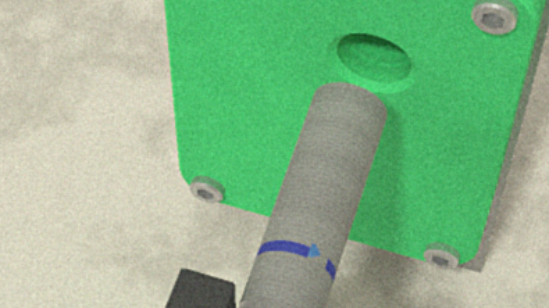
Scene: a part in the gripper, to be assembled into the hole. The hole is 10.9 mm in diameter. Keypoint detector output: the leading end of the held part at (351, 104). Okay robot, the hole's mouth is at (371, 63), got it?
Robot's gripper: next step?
Shift the part 1 mm right and 1 mm farther from the camera. Then slide it straight in.
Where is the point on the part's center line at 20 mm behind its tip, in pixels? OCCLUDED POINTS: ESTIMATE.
(310, 224)
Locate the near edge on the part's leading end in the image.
(358, 84)
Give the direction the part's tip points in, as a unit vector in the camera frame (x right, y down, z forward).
[0.28, -0.84, 0.47]
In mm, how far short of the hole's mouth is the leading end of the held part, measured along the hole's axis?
8 mm
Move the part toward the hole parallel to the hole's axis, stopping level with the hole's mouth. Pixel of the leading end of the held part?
(368, 56)
